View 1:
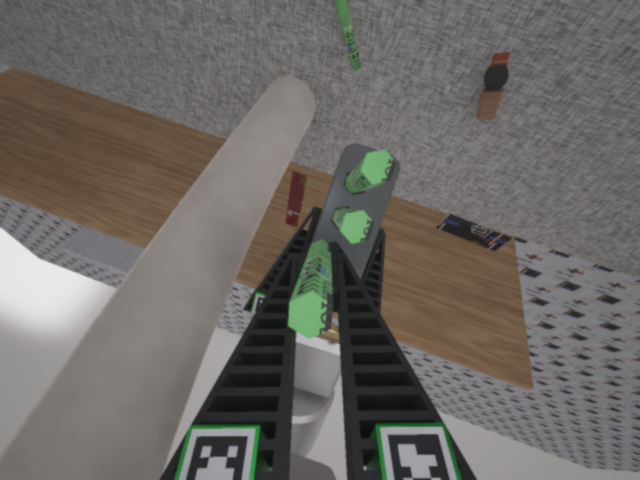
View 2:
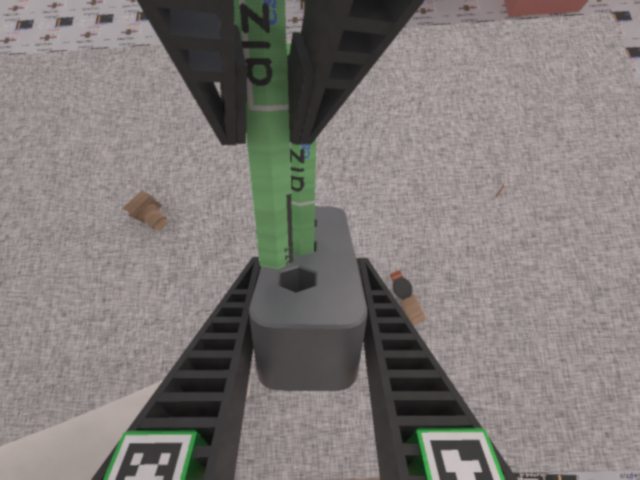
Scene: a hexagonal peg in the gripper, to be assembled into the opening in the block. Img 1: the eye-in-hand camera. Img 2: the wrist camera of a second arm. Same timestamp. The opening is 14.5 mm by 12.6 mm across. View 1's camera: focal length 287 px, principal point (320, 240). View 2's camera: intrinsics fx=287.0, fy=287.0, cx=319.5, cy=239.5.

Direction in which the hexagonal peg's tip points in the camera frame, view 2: [-0.02, 0.86, 0.51]
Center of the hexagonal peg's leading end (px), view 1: (320, 249)
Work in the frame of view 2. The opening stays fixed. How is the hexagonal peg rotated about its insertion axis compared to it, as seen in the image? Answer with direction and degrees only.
counterclockwise 15 degrees
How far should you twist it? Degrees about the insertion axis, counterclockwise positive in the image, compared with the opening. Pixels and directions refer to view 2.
-15
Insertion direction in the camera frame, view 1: [0.01, -0.12, 0.99]
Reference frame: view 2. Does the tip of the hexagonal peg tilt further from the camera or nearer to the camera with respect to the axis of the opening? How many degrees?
Further, 1°
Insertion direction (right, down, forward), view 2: [-0.03, 0.87, 0.49]
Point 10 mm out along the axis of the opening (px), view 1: (332, 256)
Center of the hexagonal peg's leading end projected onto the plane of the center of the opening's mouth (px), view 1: (320, 248)
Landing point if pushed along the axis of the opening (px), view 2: (276, 275)
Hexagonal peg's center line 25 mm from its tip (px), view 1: (319, 258)
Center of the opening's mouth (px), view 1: (331, 253)
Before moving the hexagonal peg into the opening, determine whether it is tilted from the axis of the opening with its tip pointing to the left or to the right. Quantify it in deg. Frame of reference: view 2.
Right, 1°
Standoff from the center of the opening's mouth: 7.2 mm
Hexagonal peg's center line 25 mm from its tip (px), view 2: (270, 187)
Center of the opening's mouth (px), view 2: (297, 278)
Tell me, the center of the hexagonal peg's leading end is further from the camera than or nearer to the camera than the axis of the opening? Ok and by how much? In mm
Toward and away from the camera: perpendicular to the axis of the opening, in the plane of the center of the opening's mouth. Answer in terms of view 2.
Further, 1.7 mm
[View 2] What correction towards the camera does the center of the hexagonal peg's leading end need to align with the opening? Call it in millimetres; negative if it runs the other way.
1.7
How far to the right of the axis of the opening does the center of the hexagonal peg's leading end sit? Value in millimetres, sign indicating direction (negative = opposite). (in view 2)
-7.2
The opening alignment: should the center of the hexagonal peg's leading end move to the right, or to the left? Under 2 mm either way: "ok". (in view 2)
Right
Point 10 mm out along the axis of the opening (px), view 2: (297, 253)
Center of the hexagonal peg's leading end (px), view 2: (275, 258)
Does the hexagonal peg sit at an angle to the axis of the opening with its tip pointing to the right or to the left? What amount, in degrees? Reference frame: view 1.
Right, 1°
